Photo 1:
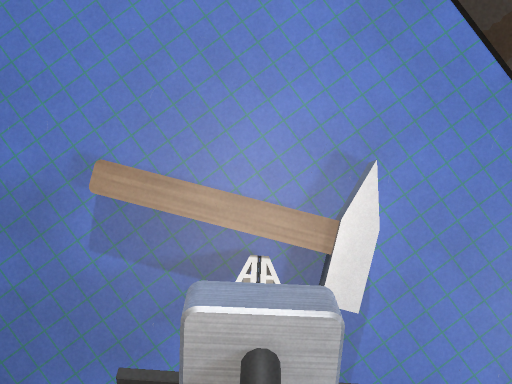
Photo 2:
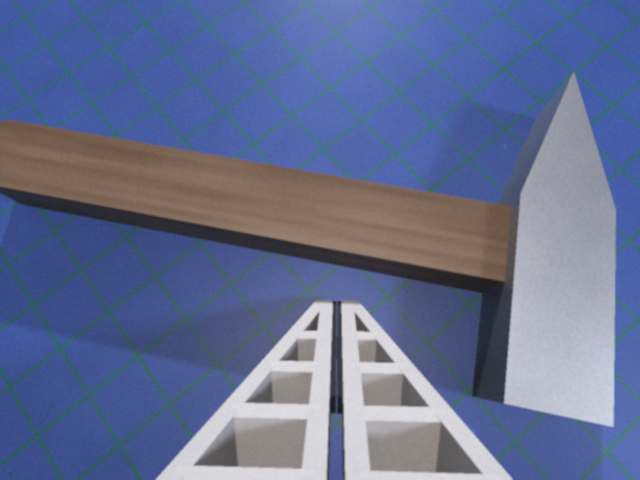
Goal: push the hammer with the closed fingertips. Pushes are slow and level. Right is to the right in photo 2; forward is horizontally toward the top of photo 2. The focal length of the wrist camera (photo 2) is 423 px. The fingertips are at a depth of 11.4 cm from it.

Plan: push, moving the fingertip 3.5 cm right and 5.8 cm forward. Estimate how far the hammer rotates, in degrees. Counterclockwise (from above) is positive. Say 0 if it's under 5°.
-60

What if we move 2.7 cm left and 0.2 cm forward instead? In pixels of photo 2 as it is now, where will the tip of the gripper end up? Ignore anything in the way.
(239, 299)

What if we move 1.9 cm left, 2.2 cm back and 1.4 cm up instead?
(254, 395)

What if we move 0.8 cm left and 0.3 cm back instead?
(306, 319)

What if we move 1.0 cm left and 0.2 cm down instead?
(301, 309)
